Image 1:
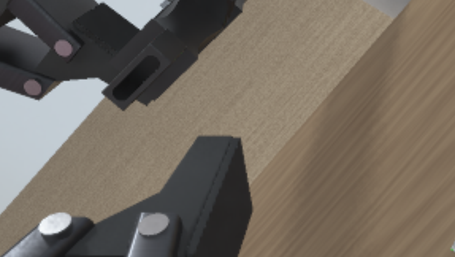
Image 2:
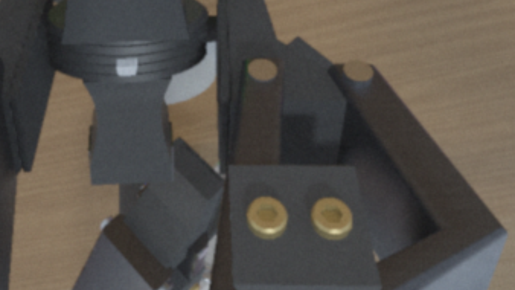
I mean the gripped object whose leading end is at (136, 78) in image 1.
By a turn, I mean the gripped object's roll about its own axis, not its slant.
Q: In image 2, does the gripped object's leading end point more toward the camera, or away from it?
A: away
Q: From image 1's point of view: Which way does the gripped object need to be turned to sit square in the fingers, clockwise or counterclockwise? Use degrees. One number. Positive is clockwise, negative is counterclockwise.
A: -5
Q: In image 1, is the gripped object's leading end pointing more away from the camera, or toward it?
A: toward
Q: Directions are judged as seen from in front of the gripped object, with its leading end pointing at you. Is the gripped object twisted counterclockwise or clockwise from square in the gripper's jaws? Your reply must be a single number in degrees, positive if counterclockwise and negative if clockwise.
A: -5
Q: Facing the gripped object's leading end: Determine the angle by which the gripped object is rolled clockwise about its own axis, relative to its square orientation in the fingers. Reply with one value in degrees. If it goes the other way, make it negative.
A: 5
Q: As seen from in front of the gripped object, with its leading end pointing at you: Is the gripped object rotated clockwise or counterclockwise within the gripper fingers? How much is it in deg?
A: clockwise, 5°
